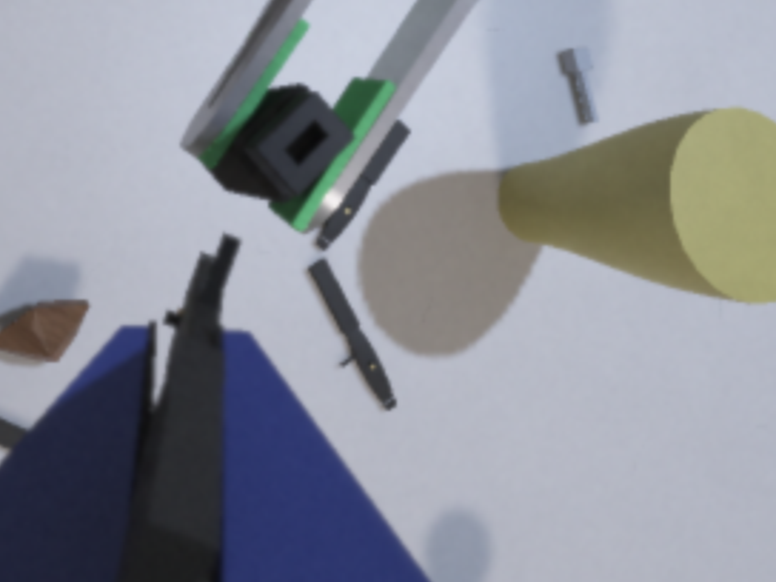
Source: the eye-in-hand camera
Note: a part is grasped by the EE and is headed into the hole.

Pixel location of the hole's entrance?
[306, 142]
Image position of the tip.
[202, 272]
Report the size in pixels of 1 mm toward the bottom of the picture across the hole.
6.6
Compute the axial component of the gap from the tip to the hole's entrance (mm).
4.7
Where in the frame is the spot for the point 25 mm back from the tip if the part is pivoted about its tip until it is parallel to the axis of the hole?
[252, 302]
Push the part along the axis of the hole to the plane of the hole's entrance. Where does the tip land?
[194, 268]
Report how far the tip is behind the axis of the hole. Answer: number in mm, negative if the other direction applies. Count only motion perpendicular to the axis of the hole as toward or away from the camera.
-12.8
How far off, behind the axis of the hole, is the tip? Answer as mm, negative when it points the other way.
-12.8
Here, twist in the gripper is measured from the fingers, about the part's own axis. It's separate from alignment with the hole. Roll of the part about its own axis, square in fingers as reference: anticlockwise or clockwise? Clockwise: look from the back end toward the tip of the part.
Clockwise
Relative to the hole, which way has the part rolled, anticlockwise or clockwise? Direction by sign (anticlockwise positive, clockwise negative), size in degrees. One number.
29
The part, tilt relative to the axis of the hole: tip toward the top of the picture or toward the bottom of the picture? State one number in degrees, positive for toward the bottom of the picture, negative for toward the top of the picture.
-11
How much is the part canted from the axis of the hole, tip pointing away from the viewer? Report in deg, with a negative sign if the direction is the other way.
13
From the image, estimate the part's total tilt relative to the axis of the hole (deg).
17
